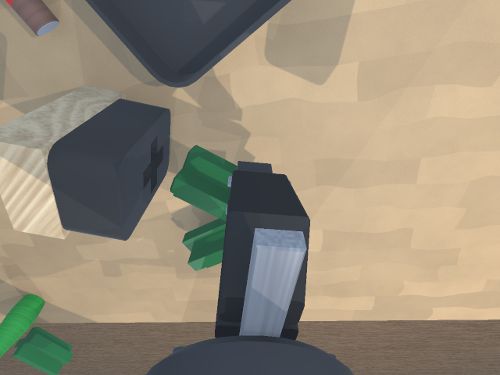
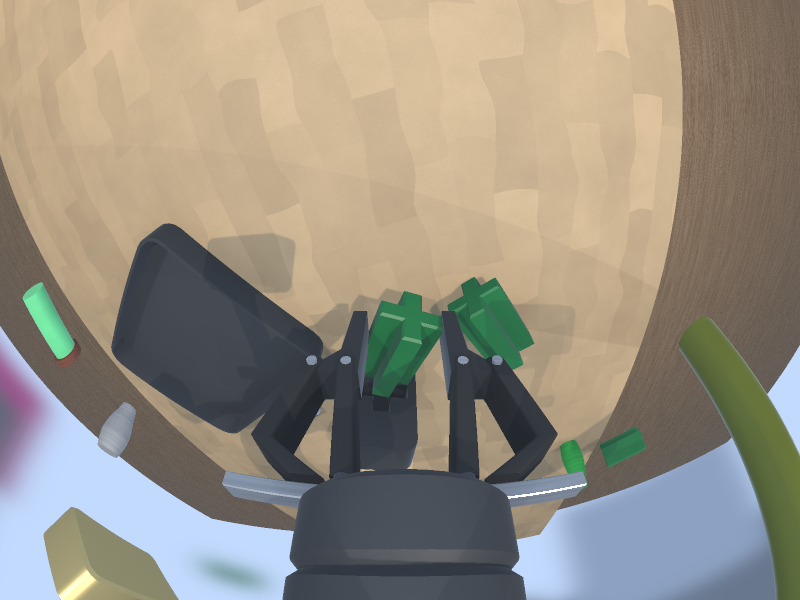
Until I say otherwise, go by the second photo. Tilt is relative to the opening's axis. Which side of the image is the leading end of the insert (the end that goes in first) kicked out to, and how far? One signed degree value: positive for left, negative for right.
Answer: 13.4°
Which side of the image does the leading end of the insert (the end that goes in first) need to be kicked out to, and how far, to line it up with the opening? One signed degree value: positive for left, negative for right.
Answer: -13.4°
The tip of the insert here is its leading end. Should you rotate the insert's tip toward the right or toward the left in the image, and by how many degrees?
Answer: Toward the right, 13.4°
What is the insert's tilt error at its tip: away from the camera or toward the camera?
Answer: The tip is off by 7.9° away from the camera.
